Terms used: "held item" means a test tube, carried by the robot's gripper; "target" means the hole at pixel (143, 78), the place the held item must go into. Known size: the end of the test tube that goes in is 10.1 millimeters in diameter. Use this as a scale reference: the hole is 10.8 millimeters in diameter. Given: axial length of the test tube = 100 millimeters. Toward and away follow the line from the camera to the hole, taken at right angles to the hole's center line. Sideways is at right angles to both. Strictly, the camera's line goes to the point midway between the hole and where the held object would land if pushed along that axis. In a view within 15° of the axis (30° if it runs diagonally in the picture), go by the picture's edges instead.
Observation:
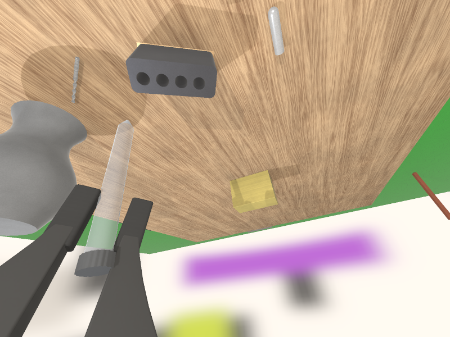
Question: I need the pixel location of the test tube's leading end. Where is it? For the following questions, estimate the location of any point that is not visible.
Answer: (127, 121)

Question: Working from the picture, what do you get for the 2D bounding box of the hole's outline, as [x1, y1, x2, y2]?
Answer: [136, 72, 150, 85]

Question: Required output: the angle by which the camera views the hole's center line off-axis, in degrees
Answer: 24

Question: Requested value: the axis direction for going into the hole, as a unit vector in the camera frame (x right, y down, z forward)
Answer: [-0.12, -0.72, 0.69]

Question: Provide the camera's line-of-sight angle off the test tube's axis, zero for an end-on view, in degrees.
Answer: 36

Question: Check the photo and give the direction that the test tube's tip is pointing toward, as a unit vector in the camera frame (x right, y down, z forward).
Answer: [-0.22, -0.74, 0.63]

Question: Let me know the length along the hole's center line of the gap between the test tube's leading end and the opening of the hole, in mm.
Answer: 44

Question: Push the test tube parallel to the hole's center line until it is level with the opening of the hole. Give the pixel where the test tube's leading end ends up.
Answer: (139, 95)

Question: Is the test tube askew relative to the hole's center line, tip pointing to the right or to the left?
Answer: Left

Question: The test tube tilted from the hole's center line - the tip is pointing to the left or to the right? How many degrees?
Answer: 7° left

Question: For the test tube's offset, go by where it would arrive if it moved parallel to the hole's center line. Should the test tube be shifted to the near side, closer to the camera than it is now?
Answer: Yes

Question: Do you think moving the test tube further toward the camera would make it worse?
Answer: No
